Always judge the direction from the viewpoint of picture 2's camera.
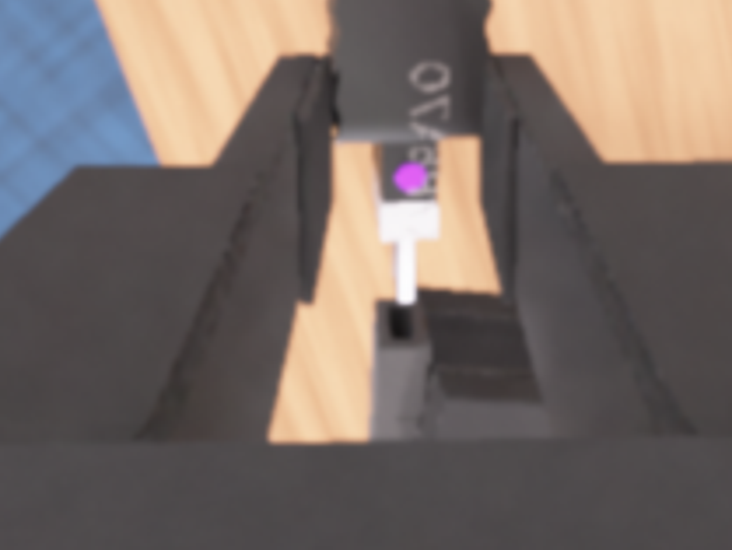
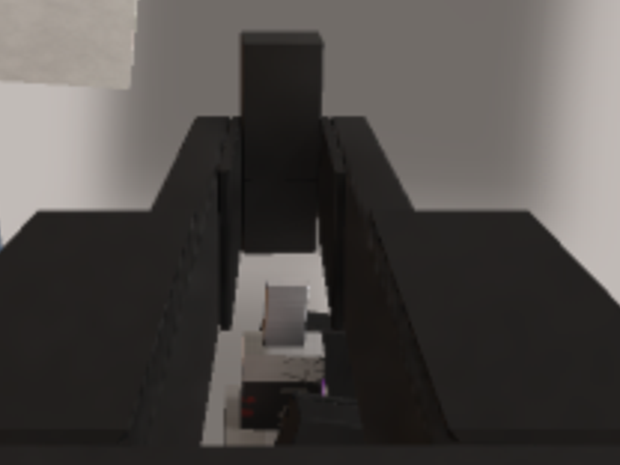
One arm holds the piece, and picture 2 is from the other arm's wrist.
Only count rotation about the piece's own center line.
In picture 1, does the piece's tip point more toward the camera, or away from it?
away
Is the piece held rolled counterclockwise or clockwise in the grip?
clockwise
